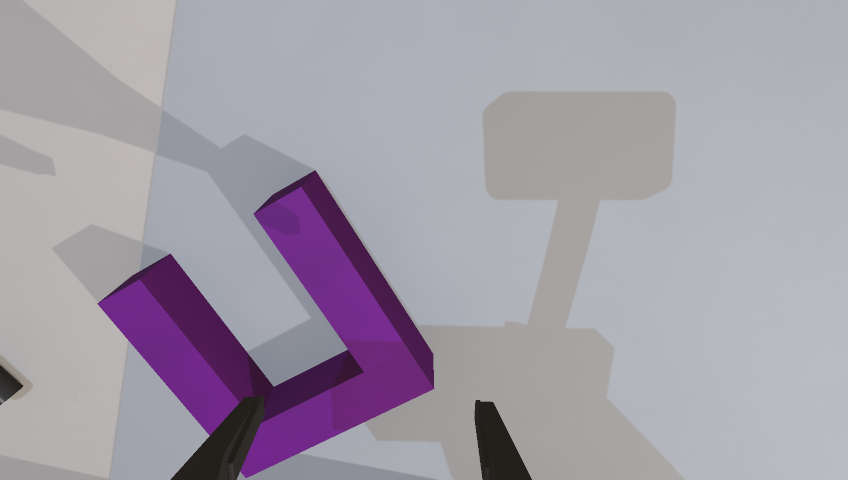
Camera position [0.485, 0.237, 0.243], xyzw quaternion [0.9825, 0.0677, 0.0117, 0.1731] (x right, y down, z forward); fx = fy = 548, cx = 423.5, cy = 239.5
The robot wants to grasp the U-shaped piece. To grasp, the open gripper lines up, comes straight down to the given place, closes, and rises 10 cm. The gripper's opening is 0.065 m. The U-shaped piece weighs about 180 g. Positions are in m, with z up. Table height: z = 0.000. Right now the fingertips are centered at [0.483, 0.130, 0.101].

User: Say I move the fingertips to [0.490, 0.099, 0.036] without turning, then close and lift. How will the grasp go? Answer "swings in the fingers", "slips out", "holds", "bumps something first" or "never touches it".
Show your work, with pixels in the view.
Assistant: Open fingertips: [317, 371] and [465, 374]
Their height above the table: 0.036 m
Way in: clear.
Between the pads: nothing. They close 0.006 m short of it.
Answer: never touches it

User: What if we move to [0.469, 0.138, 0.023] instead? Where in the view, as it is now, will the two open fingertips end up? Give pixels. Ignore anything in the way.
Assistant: [281, 272] and [430, 275]

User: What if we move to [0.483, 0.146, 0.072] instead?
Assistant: [288, 313] and [475, 317]
